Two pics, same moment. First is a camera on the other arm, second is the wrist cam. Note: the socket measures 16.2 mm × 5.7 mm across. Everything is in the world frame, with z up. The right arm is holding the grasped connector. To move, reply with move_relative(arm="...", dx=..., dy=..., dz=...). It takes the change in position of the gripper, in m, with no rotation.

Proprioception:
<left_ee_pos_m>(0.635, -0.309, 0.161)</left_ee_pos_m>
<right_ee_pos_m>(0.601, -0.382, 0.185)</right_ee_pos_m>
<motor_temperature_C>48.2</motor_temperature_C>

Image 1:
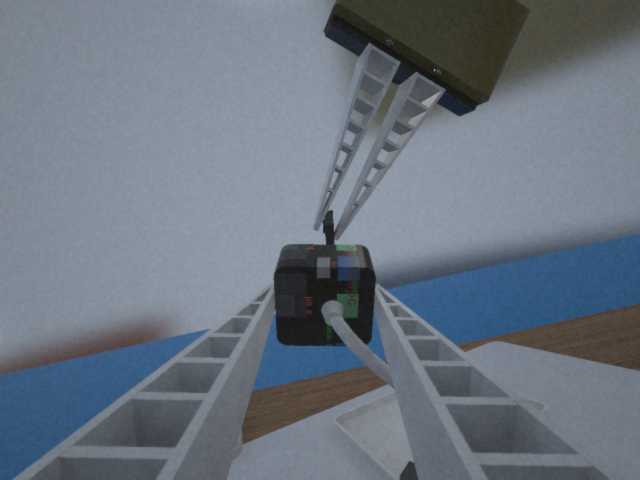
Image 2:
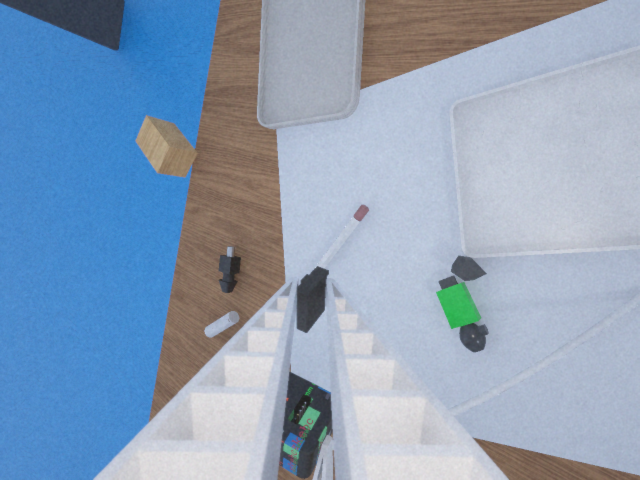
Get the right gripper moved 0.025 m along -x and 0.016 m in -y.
move_relative(arm="right", dx=-0.025, dy=-0.016, dz=0.000)
